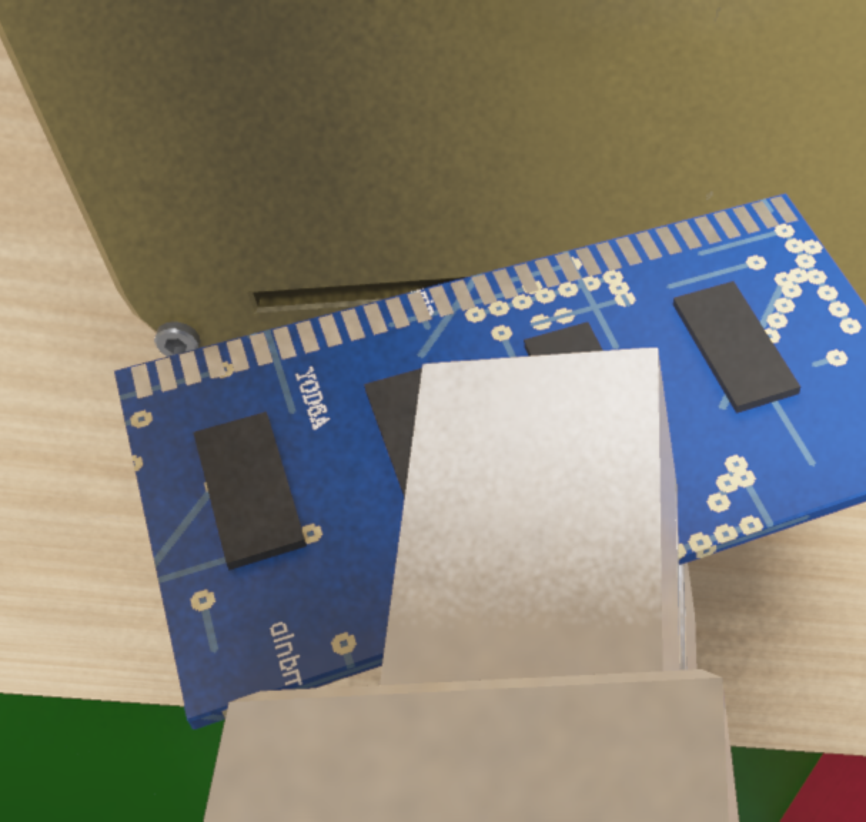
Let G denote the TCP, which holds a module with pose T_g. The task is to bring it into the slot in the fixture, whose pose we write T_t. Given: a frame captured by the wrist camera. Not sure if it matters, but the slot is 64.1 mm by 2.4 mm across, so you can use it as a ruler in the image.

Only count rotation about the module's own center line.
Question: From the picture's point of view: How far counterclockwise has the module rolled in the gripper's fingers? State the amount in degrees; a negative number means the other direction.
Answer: -7
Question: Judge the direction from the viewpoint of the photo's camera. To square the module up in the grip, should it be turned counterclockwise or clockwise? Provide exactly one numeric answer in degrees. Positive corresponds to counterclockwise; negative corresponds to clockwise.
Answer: +7
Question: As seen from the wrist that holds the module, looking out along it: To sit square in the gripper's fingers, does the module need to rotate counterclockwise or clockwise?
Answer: Counterclockwise
